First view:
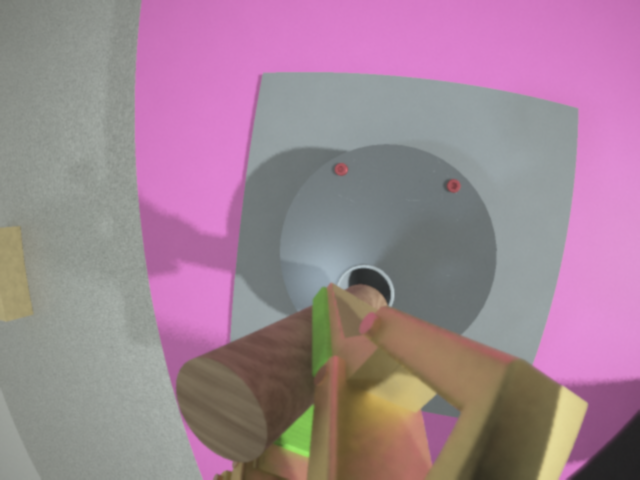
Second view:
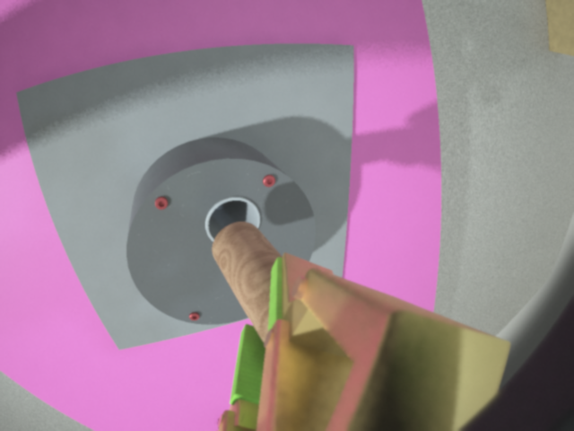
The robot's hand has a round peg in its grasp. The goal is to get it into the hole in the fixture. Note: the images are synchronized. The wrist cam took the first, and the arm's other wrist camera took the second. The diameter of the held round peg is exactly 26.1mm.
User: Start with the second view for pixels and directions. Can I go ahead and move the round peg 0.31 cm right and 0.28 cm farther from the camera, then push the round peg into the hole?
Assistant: Not yet. Tilt the round peg's back end 6 deg left and 3 deg closer to the camera, pivoting on its leading end. Then make that move, and slide it straight in.
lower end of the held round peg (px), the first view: (361, 312)
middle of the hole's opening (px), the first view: (364, 294)
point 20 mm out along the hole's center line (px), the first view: (356, 304)
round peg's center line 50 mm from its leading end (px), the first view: (315, 346)
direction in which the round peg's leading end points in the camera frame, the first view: [0.42, -0.04, 0.91]
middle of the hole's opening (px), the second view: (233, 223)
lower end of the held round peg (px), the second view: (237, 245)
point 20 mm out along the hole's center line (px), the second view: (242, 242)
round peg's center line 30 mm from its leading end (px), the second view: (263, 282)
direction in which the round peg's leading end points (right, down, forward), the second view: [-0.48, -0.44, 0.76]
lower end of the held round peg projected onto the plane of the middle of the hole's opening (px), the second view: (226, 222)
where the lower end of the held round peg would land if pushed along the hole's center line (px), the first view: (370, 299)
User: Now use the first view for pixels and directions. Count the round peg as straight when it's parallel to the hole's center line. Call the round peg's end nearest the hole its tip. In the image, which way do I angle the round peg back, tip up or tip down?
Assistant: Tip up
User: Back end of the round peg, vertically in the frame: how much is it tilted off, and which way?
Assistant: 3°, up
